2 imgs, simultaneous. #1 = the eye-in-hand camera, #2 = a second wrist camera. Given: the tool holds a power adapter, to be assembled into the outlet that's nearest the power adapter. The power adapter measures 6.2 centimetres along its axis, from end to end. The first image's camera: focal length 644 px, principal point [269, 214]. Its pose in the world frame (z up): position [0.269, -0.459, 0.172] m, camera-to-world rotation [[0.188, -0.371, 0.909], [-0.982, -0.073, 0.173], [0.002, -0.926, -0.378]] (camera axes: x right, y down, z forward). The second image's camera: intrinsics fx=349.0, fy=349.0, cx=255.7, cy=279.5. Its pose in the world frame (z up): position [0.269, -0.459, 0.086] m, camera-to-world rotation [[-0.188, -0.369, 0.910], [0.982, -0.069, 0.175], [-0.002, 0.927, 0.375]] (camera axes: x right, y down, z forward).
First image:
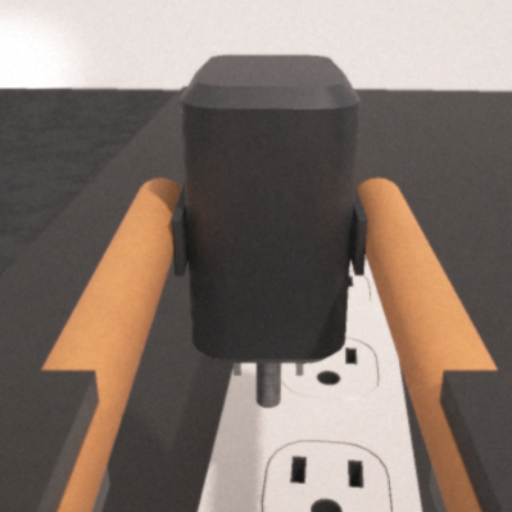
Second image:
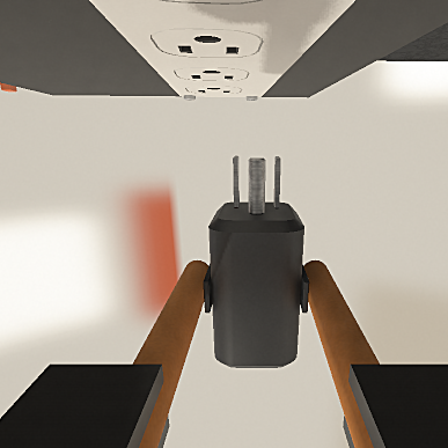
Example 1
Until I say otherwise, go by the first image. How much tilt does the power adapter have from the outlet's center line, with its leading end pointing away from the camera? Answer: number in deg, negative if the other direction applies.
0
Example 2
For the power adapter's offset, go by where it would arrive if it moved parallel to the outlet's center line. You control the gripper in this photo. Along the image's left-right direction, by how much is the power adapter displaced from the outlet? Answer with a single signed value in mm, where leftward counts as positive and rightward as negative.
+12.6 mm
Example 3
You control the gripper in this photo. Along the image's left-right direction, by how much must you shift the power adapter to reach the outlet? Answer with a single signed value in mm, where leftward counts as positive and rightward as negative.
-12.6 mm
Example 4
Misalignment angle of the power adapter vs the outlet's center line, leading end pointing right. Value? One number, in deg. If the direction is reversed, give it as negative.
0
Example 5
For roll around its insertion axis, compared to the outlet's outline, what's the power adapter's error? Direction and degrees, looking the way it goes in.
Counterclockwise 5°
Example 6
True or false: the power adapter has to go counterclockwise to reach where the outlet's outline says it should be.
False.
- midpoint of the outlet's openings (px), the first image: [326, 489]
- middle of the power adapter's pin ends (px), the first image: [268, 383]
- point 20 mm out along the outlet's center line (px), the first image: [330, 414]
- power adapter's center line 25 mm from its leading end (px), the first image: [269, 271]
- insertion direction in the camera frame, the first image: [0.00, 0.93, 0.38]
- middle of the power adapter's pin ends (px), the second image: [256, 157]
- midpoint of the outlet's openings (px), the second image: [208, 45]
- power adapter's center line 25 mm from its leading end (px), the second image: [256, 240]
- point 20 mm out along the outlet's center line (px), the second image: [211, 129]
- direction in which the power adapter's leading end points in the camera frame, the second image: [0.01, -0.93, -0.37]
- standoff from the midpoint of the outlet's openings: 27.4 mm
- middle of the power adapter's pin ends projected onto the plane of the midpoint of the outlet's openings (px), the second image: [257, 45]
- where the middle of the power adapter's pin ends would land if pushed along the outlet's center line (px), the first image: [268, 487]
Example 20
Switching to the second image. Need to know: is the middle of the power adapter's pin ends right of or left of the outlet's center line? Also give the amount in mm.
12.6 mm right
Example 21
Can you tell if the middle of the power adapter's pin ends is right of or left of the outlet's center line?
right
